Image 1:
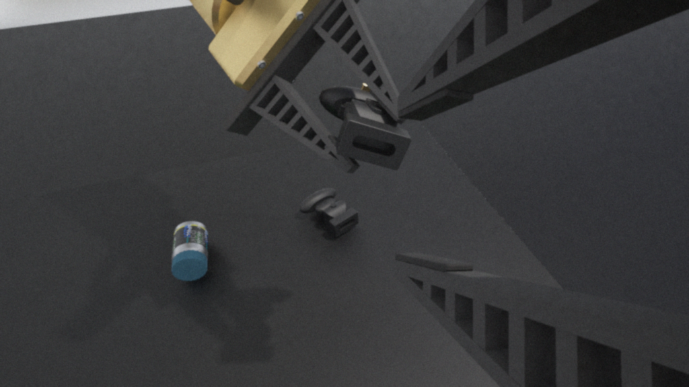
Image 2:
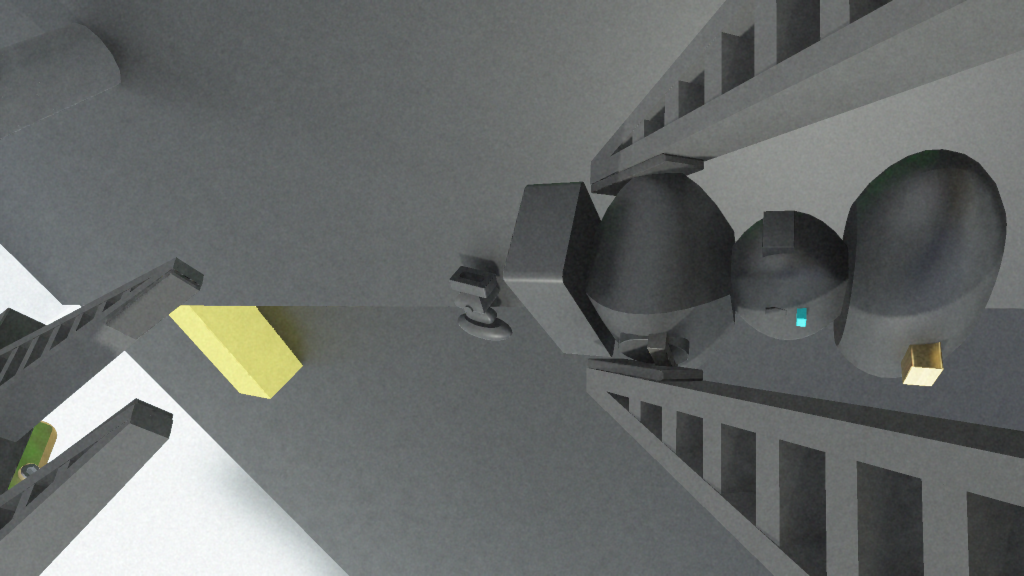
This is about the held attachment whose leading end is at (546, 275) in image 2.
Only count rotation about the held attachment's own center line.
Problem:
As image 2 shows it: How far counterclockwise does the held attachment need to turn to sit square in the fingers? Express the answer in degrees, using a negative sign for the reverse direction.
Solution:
24
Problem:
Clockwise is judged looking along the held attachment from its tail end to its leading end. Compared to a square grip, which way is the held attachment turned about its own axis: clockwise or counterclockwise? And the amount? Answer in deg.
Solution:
clockwise, 24 degrees
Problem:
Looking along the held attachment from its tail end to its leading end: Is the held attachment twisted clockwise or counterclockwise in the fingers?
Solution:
clockwise
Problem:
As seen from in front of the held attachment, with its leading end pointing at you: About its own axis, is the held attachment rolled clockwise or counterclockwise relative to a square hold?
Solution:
counterclockwise
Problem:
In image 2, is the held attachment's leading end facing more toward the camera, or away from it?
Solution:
away
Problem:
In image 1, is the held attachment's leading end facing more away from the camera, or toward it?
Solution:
toward
